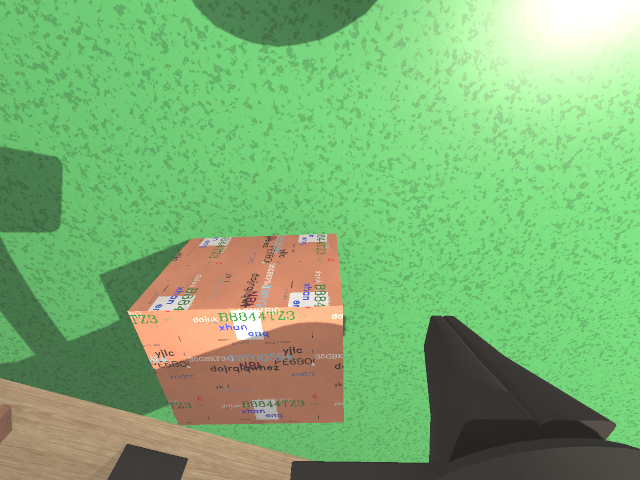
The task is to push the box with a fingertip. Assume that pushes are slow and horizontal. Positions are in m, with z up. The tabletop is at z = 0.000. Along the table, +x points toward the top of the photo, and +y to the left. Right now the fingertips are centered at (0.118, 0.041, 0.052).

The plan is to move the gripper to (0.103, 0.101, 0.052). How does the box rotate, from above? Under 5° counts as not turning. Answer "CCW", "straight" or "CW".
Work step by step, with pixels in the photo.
The push goes from (437, 330) to (287, 355).
In the photo, it goes mostly left.
The center of mass is at (262, 323). Projected to the push's height, it's at (252, 362).
The push's line passes through the center of mass.
Pushing left, through the center of mass, slides it with almost no turn.
Answer: straight

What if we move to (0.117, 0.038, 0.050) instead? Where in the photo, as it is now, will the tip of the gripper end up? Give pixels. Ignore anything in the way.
(443, 329)

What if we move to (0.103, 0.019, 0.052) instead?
(482, 357)

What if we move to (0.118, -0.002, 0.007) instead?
(488, 269)

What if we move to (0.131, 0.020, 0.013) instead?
(457, 252)

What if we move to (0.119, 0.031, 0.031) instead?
(442, 295)

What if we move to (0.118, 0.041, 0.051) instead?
(436, 329)
